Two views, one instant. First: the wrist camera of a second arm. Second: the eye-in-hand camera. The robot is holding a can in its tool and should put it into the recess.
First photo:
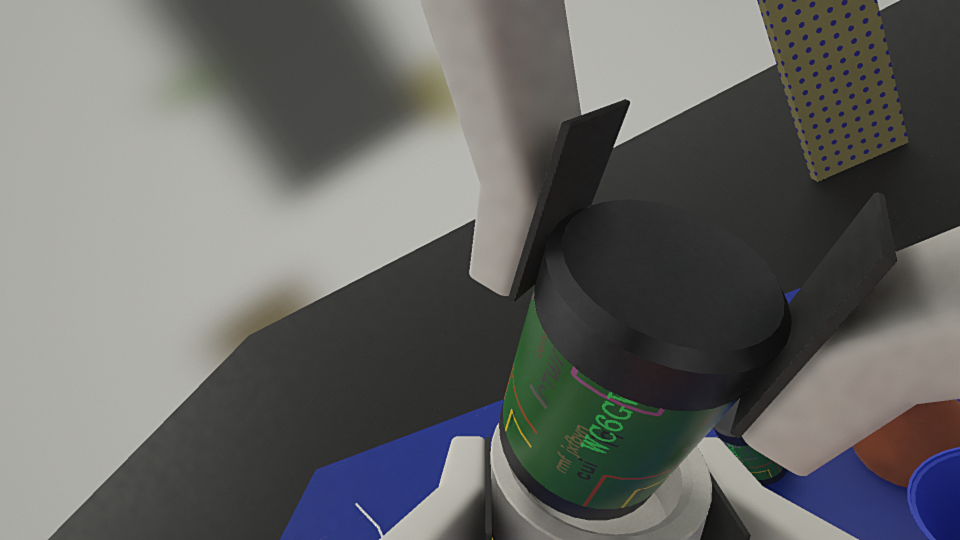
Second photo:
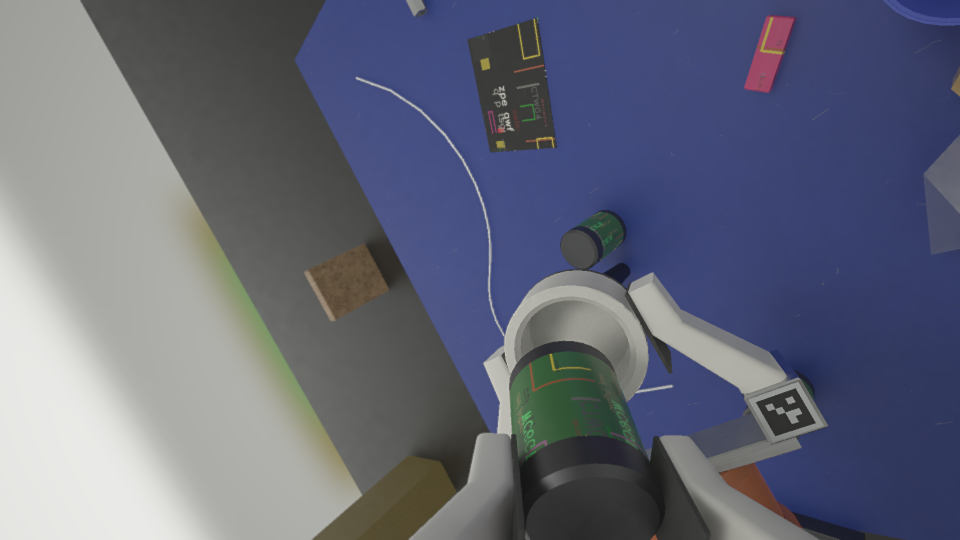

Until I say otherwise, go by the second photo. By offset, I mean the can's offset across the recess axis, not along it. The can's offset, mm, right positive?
-1.6 mm
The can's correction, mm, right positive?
1.6 mm
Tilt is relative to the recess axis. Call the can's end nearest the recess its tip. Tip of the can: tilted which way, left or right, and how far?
17° to the left
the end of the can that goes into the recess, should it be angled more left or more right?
right
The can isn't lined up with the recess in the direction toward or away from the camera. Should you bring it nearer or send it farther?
Nearer
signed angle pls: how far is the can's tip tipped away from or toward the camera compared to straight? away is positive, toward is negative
-8°
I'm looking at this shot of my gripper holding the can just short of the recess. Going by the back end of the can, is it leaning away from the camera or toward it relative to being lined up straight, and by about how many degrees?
Away from the camera, 8°
